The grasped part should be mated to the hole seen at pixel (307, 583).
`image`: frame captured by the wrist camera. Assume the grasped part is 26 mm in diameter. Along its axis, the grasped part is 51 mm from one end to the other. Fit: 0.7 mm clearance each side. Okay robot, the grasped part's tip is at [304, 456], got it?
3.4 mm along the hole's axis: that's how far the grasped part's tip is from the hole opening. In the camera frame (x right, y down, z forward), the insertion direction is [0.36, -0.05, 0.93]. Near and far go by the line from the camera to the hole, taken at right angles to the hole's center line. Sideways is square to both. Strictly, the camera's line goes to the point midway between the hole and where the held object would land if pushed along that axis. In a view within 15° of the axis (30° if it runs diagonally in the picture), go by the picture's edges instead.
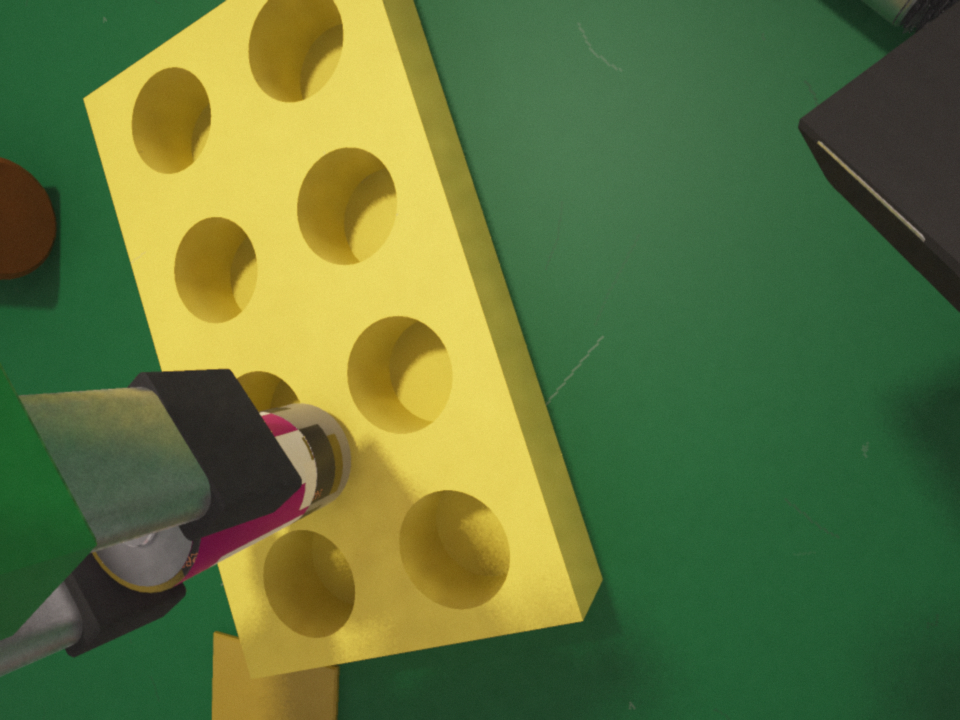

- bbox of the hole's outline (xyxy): [263, 530, 355, 637]
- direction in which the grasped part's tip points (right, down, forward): [0.31, -0.08, 0.95]
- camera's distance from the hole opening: 17.5 cm
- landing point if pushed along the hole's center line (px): [312, 453]
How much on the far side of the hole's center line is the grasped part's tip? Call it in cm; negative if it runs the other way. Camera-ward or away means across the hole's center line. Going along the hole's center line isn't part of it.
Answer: -1.7
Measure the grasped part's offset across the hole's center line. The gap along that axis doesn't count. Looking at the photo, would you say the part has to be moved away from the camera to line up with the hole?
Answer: Yes
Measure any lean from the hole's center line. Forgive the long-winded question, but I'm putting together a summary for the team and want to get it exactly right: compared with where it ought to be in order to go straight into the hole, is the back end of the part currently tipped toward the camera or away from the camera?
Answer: Toward
